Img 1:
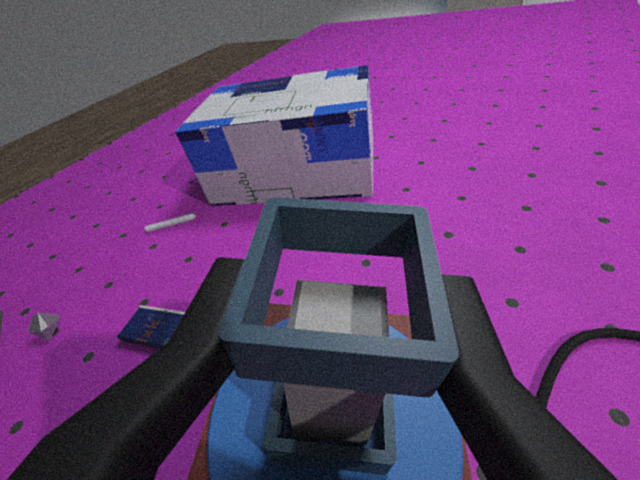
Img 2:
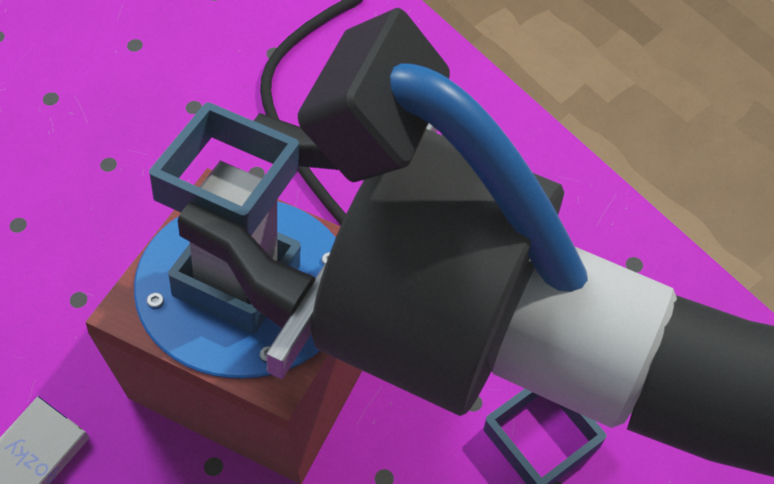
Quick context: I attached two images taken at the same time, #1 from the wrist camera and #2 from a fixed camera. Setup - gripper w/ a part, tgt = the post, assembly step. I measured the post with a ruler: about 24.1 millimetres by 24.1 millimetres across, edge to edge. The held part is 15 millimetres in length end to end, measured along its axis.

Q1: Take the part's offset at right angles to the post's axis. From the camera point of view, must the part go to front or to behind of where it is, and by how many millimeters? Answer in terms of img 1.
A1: To front, 1.5 mm
